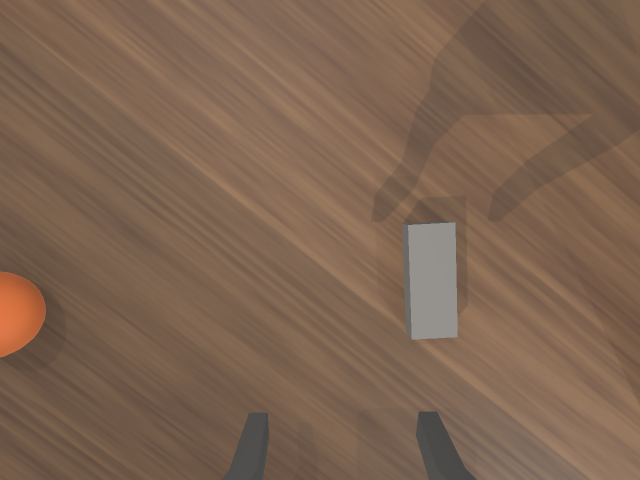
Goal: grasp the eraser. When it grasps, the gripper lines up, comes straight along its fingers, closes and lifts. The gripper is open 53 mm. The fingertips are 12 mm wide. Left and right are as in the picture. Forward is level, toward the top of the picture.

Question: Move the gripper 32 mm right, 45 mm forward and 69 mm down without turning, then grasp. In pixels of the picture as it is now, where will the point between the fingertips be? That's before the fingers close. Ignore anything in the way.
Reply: [394, 266]

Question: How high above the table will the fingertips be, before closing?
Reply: 4 mm

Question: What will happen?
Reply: A finger hits the eraser on the way in.
